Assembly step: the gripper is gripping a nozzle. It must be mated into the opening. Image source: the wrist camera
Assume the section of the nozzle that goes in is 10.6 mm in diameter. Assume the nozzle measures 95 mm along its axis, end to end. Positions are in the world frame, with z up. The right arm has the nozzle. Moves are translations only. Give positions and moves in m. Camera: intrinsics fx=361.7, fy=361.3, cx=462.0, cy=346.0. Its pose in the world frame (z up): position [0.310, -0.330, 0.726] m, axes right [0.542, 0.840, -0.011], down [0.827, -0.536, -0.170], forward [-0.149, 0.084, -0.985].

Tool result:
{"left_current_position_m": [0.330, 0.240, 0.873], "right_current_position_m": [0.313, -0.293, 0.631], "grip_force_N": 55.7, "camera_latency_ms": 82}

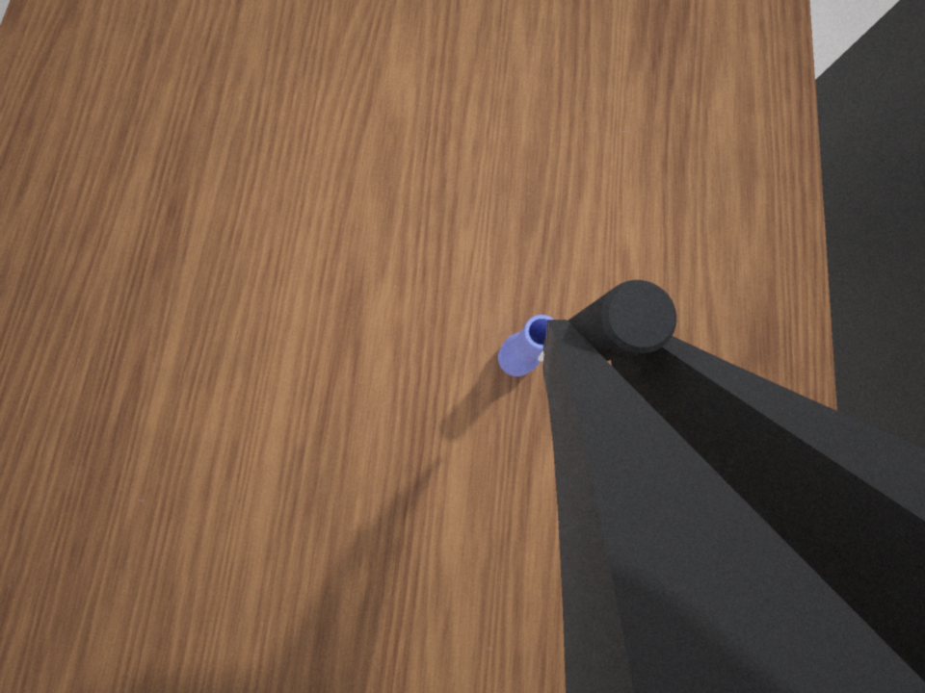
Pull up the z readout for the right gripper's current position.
0.631 m
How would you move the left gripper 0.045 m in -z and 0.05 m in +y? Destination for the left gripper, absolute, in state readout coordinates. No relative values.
[0.330, 0.290, 0.828]
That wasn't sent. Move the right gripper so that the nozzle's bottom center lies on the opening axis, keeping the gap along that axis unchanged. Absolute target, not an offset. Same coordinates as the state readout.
[0.303, -0.283, 0.631]
